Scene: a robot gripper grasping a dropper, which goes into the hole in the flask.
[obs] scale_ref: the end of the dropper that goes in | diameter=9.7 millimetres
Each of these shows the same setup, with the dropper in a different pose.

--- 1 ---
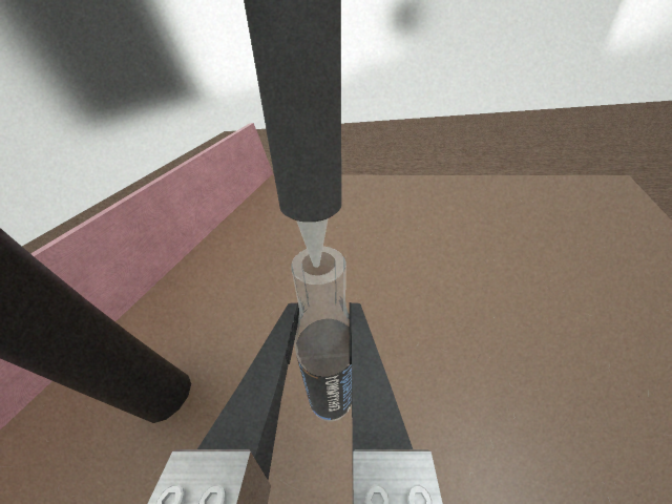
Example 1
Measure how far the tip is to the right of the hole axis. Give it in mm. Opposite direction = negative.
-0.8
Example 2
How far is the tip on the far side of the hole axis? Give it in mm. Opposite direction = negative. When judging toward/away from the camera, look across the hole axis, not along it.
-3.2
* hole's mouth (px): (318, 262)

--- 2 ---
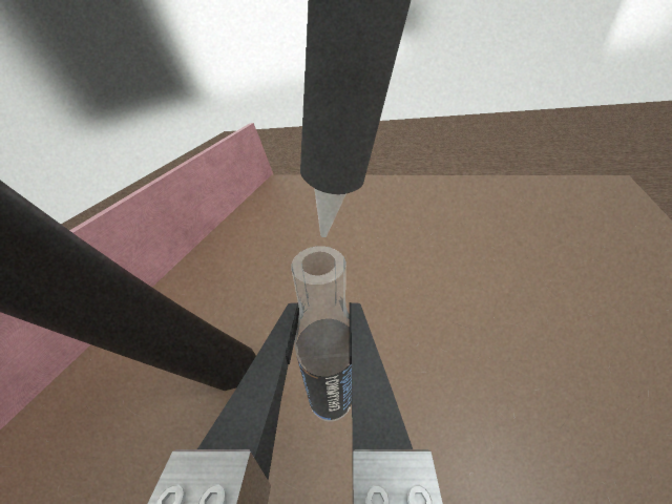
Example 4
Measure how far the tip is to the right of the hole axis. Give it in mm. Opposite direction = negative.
2.3
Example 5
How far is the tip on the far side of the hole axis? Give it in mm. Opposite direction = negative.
1.8
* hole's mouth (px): (318, 262)

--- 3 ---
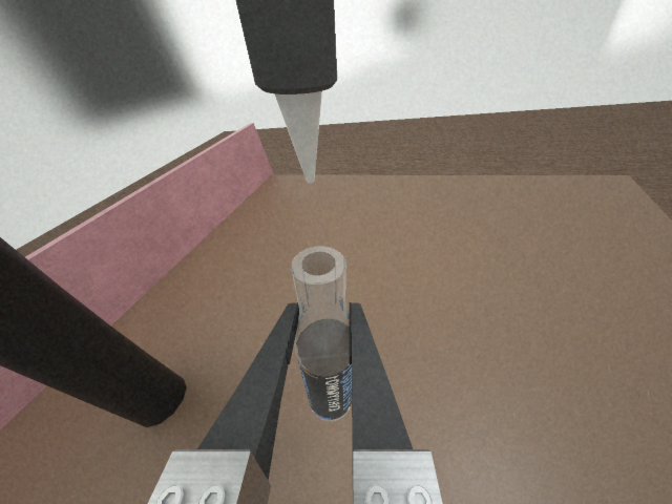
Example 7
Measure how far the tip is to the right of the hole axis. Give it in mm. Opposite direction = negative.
-0.1
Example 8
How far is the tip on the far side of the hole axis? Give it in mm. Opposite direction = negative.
0.0
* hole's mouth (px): (318, 262)

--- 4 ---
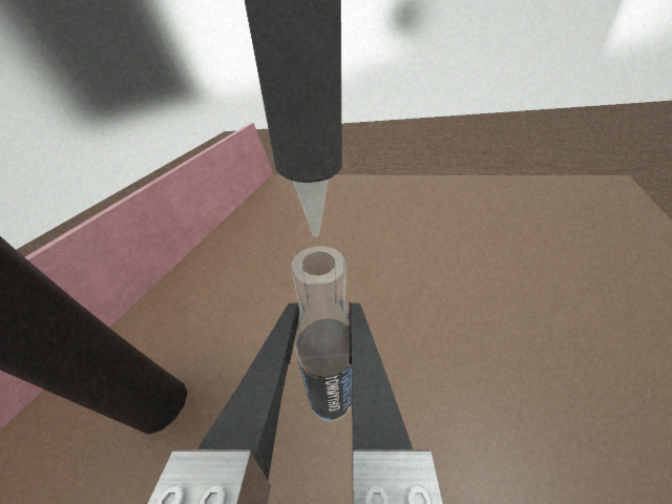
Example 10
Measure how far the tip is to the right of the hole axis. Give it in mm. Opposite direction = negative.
0.0
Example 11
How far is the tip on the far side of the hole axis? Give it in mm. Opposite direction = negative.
0.0
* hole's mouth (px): (318, 262)

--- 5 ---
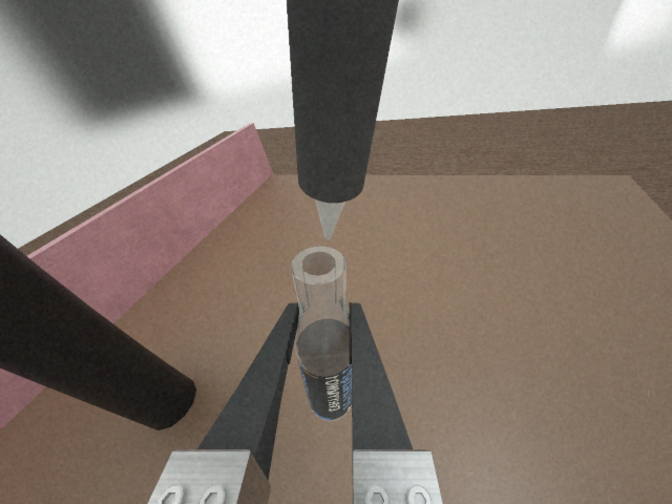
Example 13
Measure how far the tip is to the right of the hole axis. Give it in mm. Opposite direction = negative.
3.5
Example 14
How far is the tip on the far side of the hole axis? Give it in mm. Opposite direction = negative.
1.3
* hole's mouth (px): (318, 262)

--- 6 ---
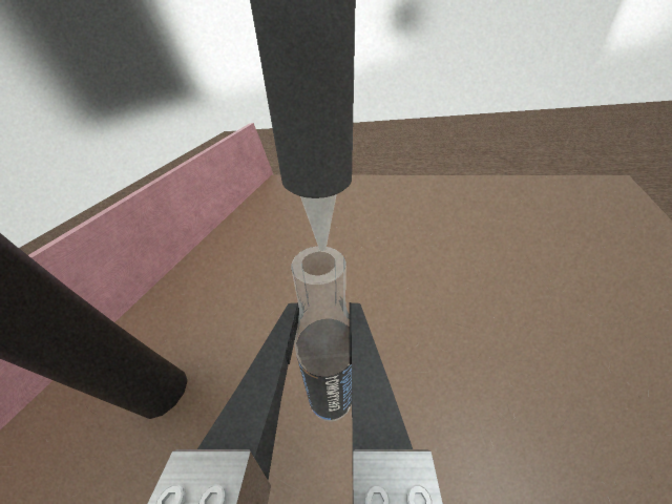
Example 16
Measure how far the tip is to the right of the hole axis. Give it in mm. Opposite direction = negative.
1.6
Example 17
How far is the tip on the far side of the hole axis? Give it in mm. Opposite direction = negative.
-5.2
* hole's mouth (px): (318, 262)

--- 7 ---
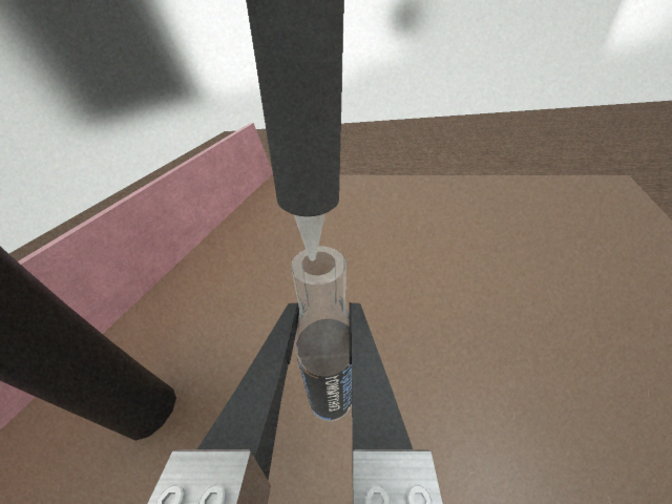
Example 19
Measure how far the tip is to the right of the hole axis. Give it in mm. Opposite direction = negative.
-1.8
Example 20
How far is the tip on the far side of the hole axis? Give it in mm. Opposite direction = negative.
-1.3
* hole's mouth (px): (318, 262)

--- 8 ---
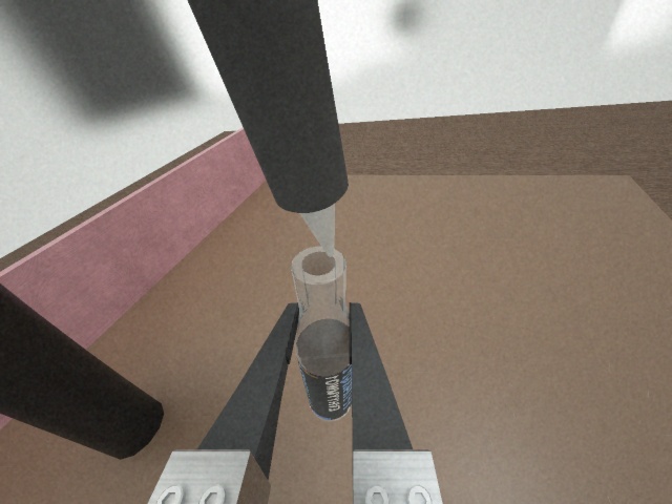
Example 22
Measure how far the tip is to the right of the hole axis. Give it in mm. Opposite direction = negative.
3.8
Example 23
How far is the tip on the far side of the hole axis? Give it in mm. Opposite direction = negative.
-8.6
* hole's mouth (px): (318, 262)
